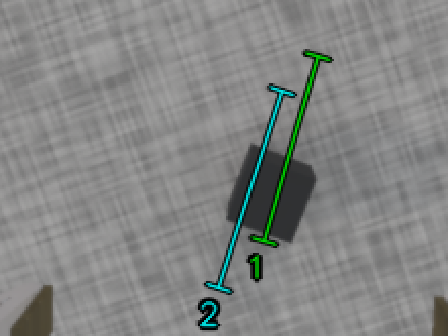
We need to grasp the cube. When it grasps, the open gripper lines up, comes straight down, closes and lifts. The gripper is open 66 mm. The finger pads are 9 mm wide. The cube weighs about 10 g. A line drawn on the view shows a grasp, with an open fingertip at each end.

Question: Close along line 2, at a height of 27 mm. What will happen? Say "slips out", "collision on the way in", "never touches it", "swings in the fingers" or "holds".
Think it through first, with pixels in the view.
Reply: Open fingertips: (218, 287) and (282, 91)
Way in: clear.
Between the pads: nothing. They close 4 mm short of it.
Answer: never touches it
